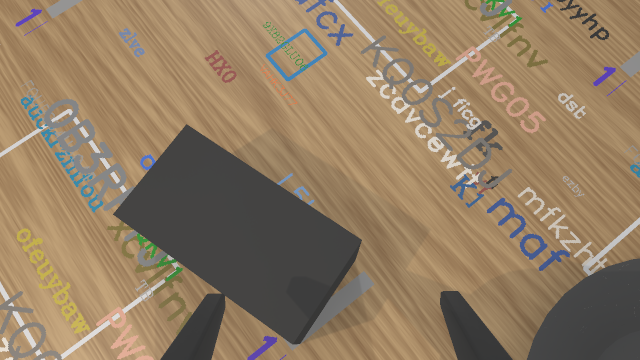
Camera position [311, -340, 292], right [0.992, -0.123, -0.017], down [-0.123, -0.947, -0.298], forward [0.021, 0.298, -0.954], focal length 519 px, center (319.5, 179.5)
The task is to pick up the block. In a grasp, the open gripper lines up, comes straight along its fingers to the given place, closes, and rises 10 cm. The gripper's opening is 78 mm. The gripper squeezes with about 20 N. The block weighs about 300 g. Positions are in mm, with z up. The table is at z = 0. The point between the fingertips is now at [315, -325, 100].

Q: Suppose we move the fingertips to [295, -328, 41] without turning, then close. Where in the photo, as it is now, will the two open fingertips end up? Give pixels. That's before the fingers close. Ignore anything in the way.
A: [207, 322] and [373, 320]

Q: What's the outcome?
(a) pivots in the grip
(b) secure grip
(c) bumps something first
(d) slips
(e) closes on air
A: d

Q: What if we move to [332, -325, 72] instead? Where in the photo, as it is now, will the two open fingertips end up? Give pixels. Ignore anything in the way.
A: [280, 300] and [468, 298]

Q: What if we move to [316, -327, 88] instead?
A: [236, 306] and [439, 304]

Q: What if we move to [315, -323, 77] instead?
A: [235, 298] and [427, 296]
